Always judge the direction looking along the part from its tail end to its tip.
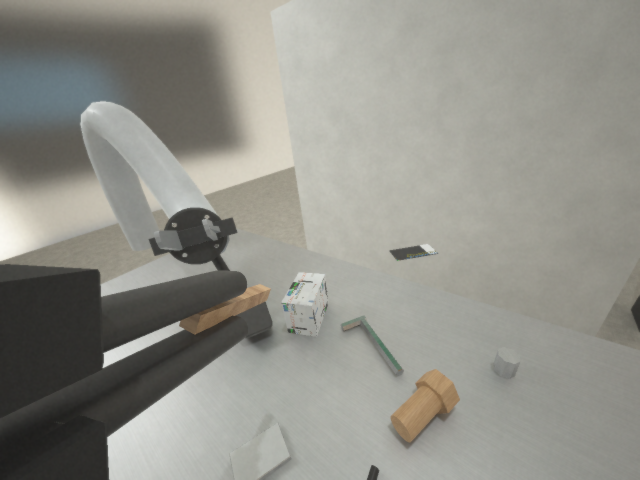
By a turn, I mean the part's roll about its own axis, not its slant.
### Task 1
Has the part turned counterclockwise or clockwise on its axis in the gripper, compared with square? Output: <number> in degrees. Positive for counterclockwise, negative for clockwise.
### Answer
-19
